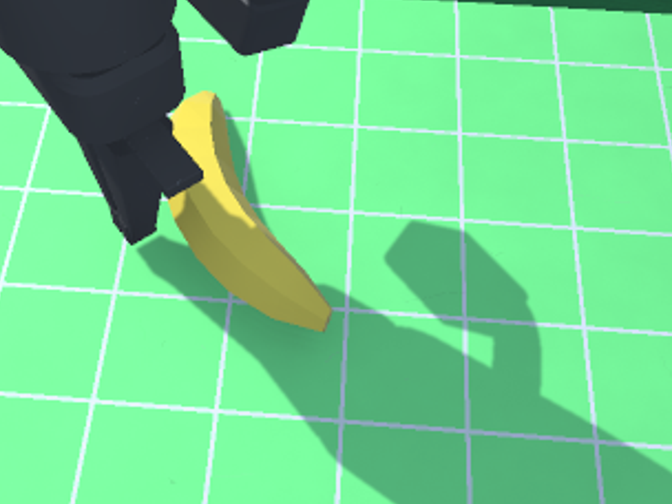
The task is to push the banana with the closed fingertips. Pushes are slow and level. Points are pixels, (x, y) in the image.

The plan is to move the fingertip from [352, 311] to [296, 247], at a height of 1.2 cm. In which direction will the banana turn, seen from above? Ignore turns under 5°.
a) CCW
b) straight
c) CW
b
